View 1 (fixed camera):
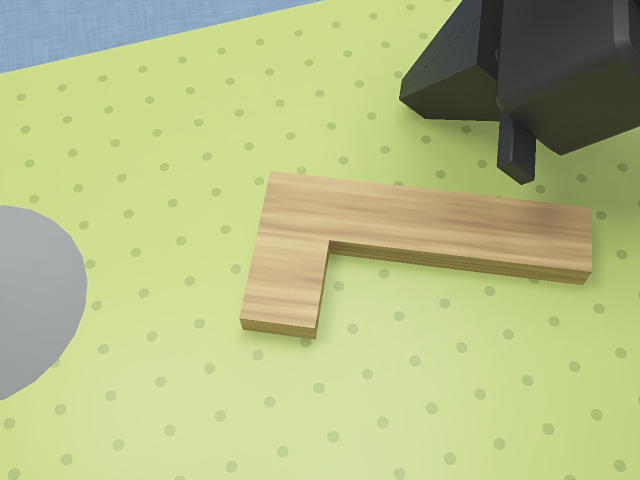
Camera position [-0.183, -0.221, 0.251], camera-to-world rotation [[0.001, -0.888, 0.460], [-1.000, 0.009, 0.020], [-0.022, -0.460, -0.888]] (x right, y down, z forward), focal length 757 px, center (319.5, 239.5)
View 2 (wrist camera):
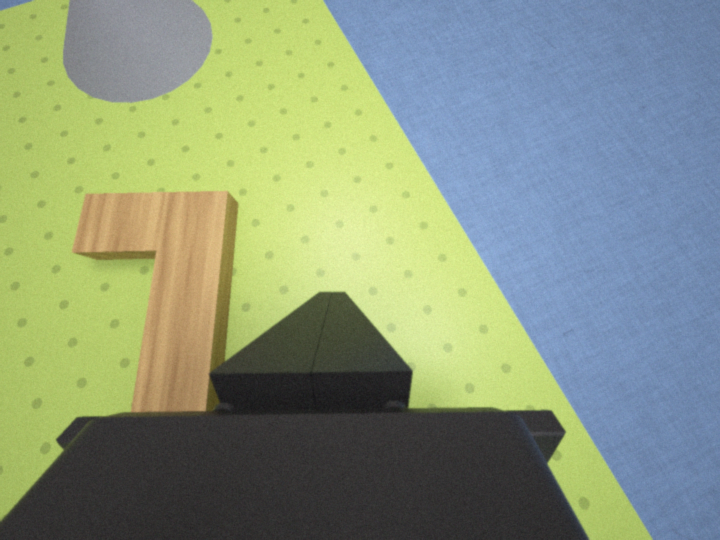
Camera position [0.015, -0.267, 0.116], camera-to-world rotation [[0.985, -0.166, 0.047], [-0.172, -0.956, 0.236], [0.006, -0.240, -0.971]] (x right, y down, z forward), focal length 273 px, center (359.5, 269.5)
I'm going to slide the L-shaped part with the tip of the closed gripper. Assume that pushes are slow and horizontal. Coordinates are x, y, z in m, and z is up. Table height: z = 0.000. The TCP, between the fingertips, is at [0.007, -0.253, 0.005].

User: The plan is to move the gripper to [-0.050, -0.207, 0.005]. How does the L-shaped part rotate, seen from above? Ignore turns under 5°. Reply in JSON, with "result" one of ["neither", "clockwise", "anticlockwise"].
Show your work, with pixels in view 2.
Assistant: The push goes from [333, 306] to [187, 225].
In view 2, it goes mostly left.
The center of mass is at [173, 308].
The push's line passes above the center of mass.
Pushing left, above the center of mass, turns it counterclockwise.
Answer: {"result": "anticlockwise"}
